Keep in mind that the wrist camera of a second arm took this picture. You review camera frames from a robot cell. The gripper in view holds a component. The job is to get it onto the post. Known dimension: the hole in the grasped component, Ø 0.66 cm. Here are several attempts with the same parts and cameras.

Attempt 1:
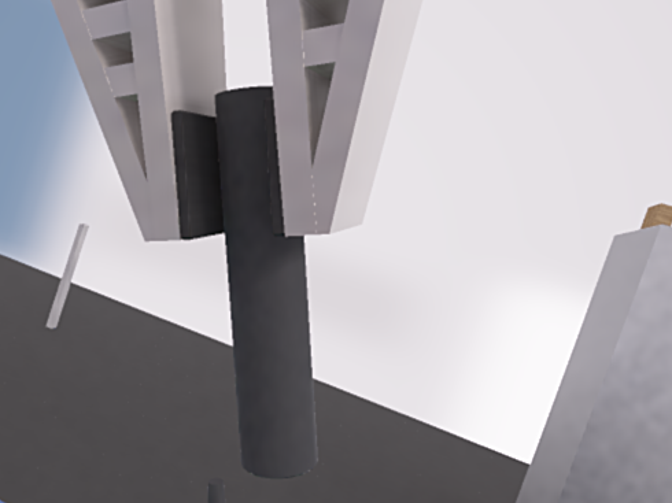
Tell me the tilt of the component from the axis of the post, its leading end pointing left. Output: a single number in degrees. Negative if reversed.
-3
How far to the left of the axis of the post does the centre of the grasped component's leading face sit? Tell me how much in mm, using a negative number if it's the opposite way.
-8
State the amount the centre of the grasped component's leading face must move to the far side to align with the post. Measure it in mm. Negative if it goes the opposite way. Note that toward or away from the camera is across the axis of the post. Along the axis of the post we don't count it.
-4
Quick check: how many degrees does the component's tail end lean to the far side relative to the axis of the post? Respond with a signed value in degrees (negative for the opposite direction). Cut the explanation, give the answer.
-1
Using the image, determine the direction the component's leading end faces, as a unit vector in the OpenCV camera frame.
[0.07, 0.99, 0.10]

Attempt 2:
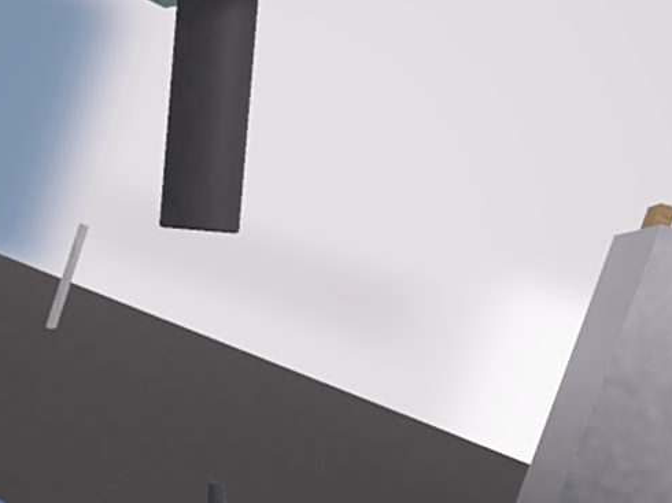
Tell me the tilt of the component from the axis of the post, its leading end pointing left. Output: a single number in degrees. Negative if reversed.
6
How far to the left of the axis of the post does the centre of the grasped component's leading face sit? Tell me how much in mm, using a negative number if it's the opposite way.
1
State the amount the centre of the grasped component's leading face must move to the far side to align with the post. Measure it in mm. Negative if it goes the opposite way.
-3
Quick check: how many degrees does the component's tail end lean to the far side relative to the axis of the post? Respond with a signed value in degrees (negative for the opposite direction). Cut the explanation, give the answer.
3
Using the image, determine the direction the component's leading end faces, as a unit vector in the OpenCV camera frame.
[-0.08, 1.00, 0.03]

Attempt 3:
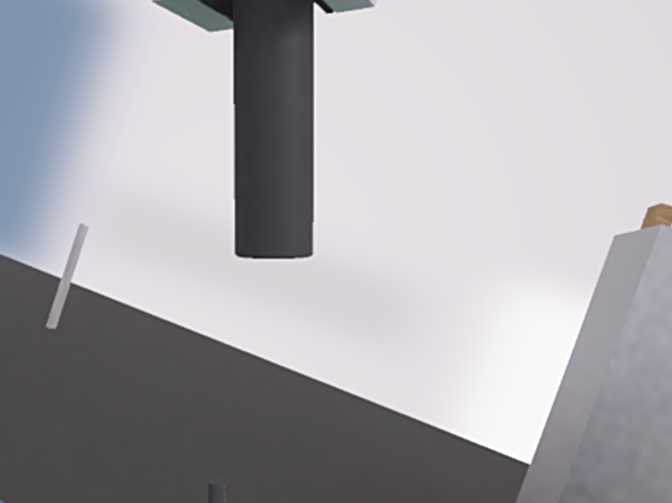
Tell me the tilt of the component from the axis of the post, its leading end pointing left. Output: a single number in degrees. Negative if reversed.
1
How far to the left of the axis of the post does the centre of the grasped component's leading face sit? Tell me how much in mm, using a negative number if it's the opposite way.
-8
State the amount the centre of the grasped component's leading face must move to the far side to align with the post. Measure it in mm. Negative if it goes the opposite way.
-4
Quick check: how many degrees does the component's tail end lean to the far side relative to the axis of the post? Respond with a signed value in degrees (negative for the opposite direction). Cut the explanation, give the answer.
0
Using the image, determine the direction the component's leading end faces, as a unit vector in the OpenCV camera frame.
[0.01, 1.00, 0.08]

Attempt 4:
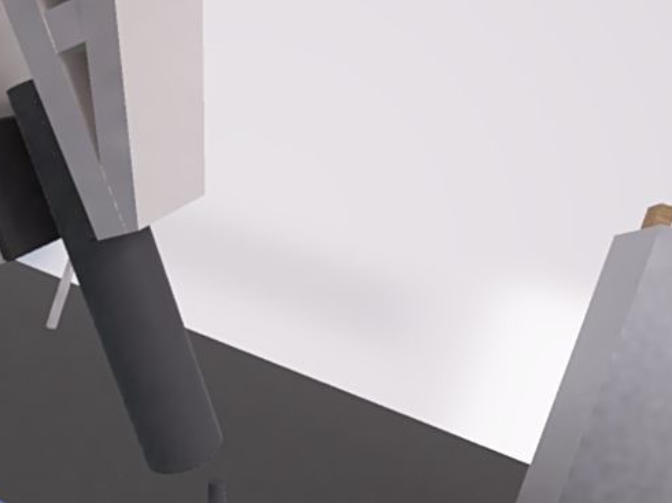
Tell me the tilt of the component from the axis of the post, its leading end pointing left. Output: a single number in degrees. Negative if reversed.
-16
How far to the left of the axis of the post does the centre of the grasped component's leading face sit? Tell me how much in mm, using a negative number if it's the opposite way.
4
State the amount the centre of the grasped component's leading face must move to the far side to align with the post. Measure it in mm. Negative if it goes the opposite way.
-2
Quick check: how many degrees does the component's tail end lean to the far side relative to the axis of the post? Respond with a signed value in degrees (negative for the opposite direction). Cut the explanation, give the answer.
-6
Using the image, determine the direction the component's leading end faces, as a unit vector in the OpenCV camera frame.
[0.29, 0.93, 0.21]

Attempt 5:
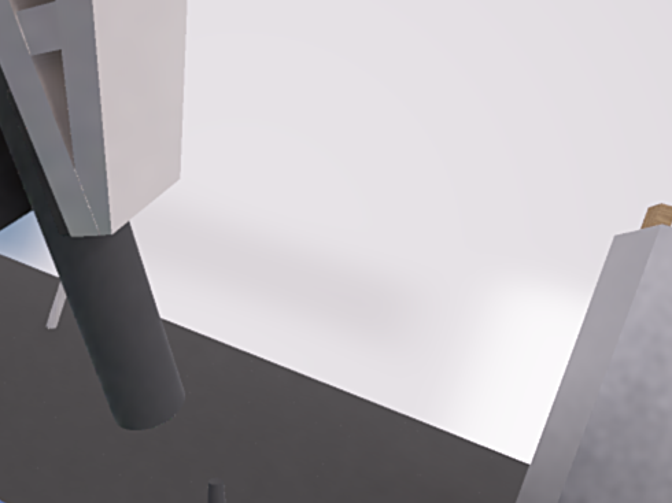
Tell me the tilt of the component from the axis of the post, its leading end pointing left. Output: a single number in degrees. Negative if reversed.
-13
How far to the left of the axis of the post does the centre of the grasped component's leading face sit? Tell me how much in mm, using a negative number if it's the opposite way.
8
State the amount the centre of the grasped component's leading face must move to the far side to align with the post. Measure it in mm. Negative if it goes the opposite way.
-9
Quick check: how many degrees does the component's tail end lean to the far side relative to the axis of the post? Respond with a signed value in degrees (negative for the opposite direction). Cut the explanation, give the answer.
-18
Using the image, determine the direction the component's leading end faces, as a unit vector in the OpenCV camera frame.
[0.22, 0.89, 0.41]

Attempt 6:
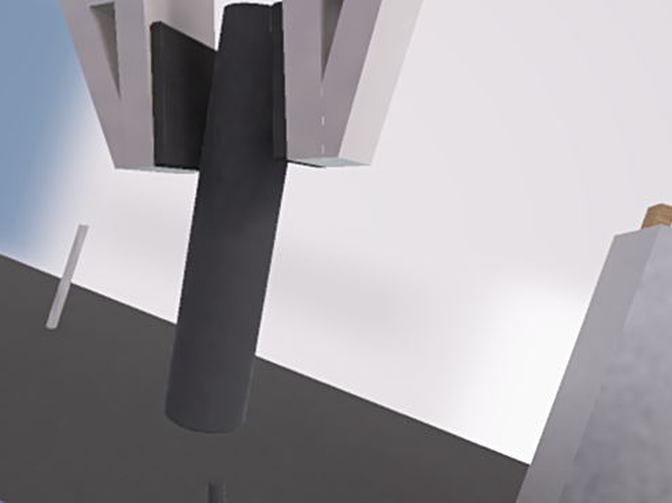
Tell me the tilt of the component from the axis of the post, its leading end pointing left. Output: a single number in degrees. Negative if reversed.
10
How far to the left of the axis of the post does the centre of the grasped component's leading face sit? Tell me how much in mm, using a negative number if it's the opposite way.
1
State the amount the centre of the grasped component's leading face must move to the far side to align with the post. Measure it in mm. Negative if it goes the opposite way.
0
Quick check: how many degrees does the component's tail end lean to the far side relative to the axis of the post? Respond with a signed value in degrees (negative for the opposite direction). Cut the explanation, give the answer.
-4
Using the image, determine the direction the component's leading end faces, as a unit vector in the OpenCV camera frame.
[-0.16, 0.98, 0.14]
